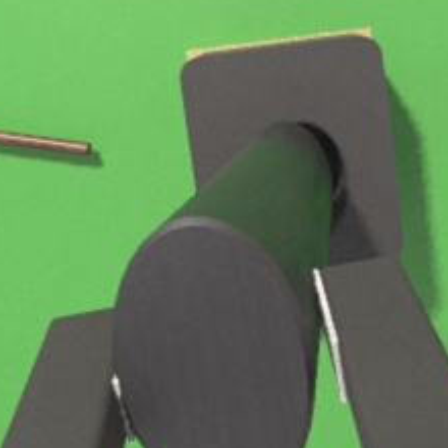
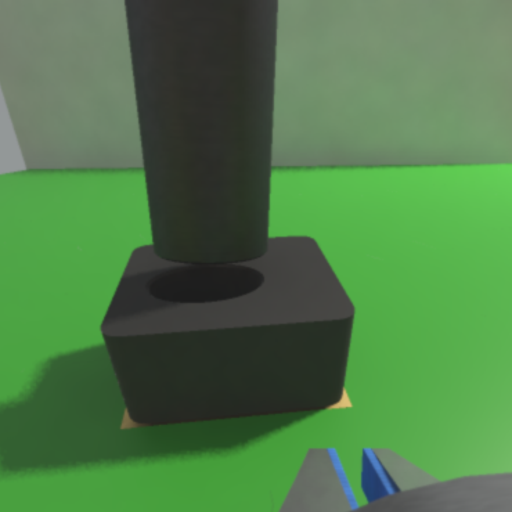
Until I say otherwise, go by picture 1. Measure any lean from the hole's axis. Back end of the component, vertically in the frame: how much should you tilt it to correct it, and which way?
3.0°, down
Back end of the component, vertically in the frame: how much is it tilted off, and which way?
3.0°, up
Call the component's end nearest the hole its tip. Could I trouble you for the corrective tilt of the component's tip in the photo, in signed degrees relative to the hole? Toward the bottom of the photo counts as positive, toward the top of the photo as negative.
-3.0°
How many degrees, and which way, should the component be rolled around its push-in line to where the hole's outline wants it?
2.6° clockwise.
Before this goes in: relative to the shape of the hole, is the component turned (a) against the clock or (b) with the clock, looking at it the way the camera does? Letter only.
a
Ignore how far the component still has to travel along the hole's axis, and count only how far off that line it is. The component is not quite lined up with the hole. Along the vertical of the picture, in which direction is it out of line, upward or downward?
Upward
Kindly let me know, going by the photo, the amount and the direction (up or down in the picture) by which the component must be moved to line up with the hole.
Down, 2.3 mm
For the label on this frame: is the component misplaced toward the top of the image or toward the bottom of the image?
Top
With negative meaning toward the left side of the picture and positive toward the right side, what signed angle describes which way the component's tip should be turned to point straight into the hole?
-5.0°
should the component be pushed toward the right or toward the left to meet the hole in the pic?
toward the right
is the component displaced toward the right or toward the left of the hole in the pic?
toward the left
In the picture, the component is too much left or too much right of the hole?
Too much left
